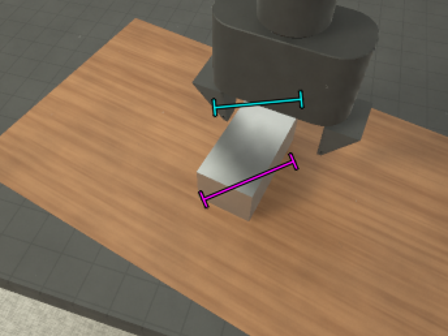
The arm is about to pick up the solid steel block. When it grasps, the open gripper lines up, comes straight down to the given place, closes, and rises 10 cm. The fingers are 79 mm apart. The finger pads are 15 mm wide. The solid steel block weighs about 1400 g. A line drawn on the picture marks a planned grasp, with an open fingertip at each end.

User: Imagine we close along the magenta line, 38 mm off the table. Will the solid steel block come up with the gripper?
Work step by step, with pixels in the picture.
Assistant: Open fingertips: [203, 199] and [293, 161]
Way in: clear.
The fingers overlap it by 2 mm from their tips.
They meet a corner or a slope.
That's too steep for friction to hold.
Answer: No
